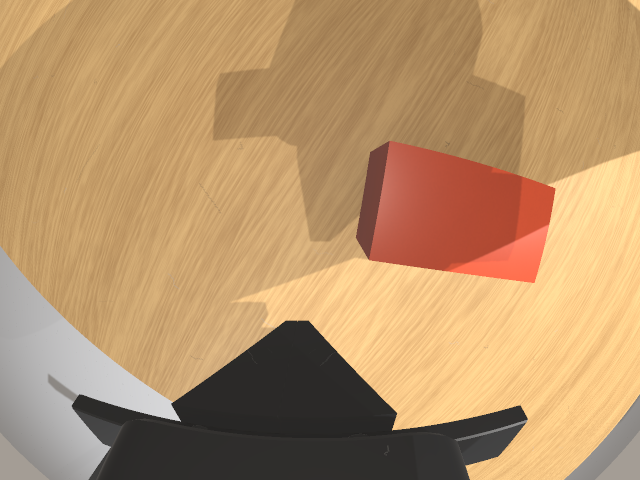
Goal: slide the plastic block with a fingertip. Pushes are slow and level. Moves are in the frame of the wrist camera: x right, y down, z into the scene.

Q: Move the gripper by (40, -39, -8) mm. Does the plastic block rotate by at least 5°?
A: Yes
